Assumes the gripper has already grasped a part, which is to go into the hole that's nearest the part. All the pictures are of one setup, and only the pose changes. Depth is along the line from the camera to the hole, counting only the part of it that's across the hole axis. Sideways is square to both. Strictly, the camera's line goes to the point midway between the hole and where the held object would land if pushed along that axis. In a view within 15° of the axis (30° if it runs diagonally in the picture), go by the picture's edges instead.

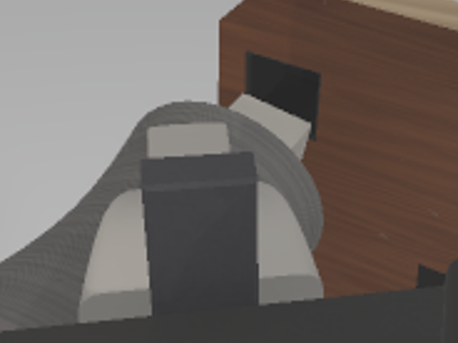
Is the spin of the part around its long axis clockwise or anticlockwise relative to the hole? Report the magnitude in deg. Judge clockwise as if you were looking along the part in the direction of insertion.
9 degrees clockwise

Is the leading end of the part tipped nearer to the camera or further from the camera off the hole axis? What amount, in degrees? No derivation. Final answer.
3 degrees further

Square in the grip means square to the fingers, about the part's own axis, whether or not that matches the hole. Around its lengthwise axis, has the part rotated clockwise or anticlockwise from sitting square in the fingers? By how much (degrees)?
13 degrees clockwise
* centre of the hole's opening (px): (281, 96)
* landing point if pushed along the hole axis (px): (289, 116)
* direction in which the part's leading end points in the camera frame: [0.34, -0.46, 0.82]

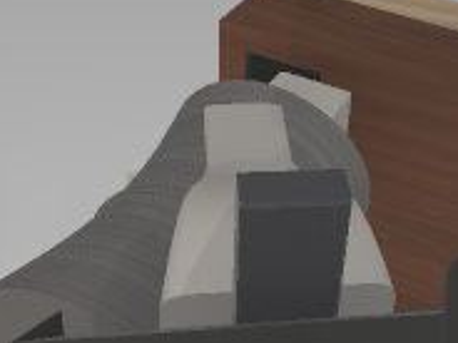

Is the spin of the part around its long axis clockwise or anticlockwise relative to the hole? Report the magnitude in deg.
0 degrees

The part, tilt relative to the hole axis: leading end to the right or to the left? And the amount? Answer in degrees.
0 degrees

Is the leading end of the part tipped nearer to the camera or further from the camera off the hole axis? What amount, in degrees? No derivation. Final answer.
0 degrees

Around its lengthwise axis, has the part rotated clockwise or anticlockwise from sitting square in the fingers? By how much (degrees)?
0 degrees
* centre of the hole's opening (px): (281, 96)
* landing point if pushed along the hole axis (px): (319, 106)
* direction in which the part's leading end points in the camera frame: [0.36, -0.50, 0.79]

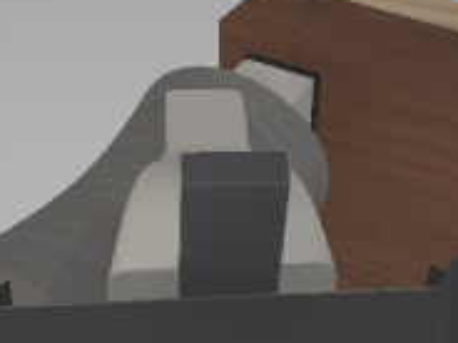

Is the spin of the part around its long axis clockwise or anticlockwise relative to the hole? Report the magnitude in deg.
0 degrees

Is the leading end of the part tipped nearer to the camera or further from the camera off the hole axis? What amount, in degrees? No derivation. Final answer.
0 degrees

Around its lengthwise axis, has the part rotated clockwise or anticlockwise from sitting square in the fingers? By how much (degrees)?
2 degrees anticlockwise
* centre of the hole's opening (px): (281, 96)
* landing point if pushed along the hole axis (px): (281, 96)
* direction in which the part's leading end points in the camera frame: [0.36, -0.51, 0.78]

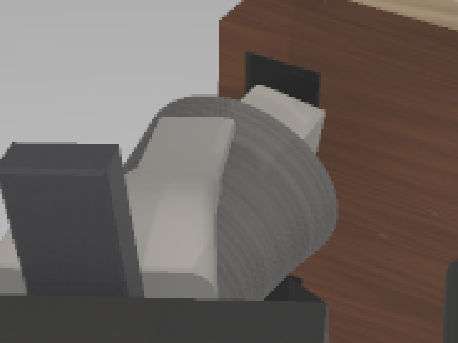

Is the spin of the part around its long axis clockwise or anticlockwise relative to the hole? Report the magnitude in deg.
6 degrees clockwise

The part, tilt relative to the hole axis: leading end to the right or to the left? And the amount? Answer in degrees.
0 degrees

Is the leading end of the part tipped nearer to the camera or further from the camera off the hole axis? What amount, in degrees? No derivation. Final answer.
0 degrees

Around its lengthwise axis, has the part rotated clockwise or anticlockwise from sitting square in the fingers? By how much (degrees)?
13 degrees clockwise
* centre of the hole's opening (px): (281, 96)
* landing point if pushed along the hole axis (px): (296, 114)
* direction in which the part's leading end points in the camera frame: [0.36, -0.50, 0.79]

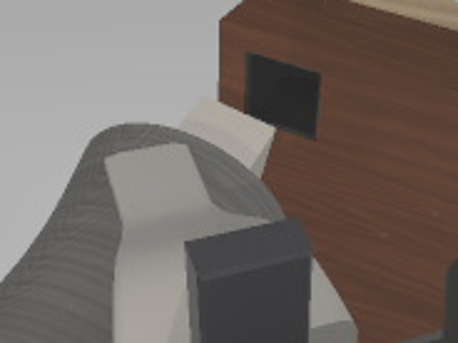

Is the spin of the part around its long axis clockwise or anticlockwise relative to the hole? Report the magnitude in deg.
12 degrees clockwise

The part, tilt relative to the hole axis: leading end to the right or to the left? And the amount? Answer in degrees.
6 degrees left

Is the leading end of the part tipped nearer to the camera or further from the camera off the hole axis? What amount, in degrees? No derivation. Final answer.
2 degrees nearer

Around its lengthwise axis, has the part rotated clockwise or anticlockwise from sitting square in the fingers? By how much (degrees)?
14 degrees clockwise
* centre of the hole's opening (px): (281, 96)
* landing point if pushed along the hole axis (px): (273, 94)
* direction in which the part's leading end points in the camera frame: [0.30, -0.58, 0.75]
